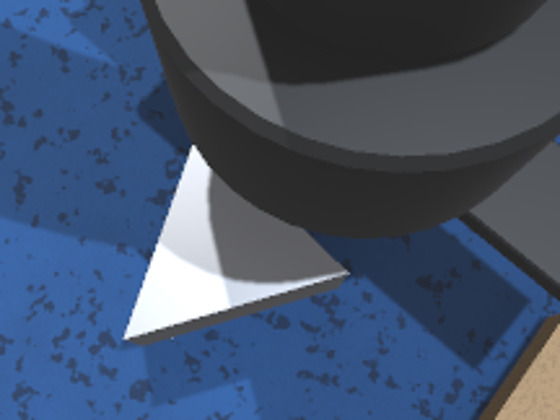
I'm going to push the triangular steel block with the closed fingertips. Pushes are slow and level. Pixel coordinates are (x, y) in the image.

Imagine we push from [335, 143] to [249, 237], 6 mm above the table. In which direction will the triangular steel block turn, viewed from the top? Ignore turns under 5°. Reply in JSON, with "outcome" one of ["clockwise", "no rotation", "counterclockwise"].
{"outcome": "no rotation"}
